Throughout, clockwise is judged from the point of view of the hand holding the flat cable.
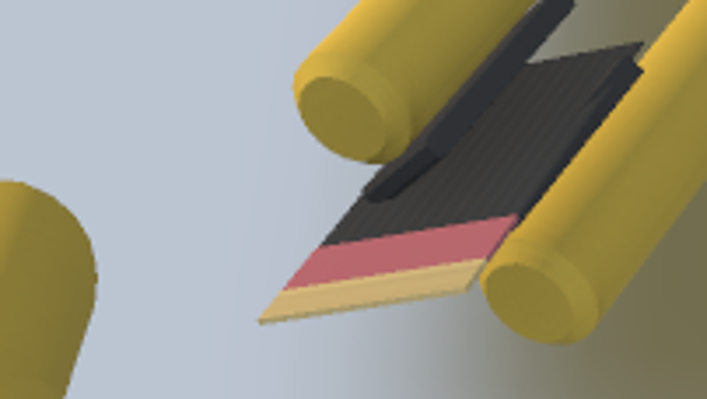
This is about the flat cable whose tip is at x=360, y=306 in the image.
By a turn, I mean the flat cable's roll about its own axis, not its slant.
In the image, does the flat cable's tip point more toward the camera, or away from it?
Toward
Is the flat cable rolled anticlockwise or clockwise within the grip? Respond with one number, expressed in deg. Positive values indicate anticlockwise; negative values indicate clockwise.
27
